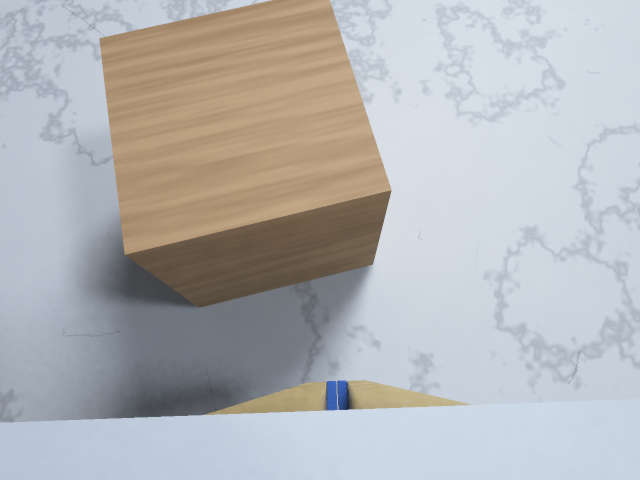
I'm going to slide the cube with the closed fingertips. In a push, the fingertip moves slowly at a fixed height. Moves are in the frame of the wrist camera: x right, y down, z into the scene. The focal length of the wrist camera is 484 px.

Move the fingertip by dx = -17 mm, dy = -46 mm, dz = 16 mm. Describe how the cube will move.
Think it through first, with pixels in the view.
The push goes from (337, 397) to (261, 178).
In the view, it goes mostly up.
The center of mass is at (255, 167). Projected to the push's height, it's at (240, 124).
The push's line passes through the center of mass.
Pushing up, through the center of mass, slides it with almost no turn.
Answer: It slides along with almost no turn.

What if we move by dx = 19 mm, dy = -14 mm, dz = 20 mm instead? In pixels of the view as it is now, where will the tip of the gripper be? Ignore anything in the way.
(412, 314)

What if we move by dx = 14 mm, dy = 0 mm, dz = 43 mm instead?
(381, 349)

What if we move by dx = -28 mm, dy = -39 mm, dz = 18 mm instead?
(216, 207)

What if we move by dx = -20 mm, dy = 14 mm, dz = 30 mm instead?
(255, 413)

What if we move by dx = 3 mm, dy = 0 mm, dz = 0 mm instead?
(351, 397)

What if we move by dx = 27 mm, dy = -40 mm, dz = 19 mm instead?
(447, 203)

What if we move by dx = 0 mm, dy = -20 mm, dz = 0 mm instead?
(337, 295)
